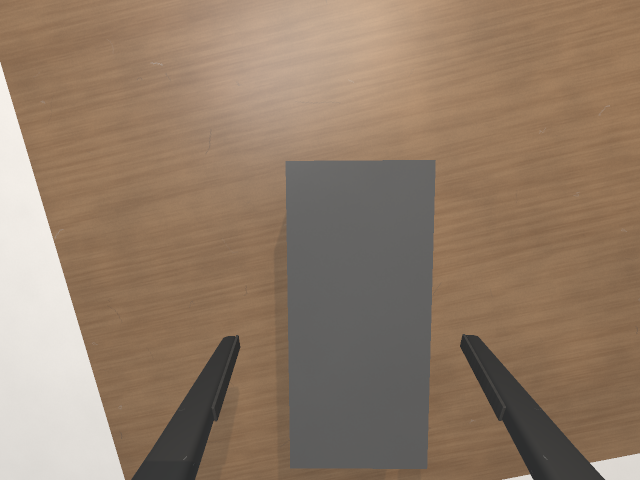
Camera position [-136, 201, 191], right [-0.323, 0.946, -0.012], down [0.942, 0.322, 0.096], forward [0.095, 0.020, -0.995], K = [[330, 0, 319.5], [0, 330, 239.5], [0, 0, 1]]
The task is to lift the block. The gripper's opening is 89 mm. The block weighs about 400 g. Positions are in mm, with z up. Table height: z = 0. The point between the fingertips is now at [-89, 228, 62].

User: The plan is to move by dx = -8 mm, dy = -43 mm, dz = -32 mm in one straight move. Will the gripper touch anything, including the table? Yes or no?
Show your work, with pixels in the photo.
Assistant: Path of the gripper's tip: [349, 340] to [268, 272]
Height above the table: 62 mm to 30 mm
After 16 mm, a finger hits the block at [430, 317].
Answer: Yes
